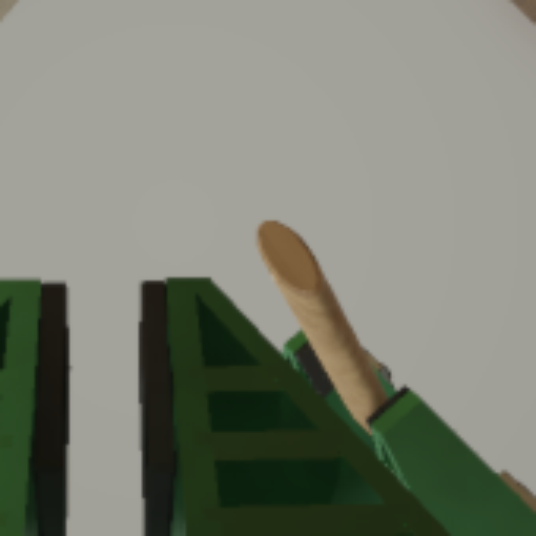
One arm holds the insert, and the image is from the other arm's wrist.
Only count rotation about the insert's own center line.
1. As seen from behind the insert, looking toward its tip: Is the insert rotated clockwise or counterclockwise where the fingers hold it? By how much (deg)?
11° counterclockwise
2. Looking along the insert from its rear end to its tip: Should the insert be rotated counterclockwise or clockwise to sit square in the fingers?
Clockwise
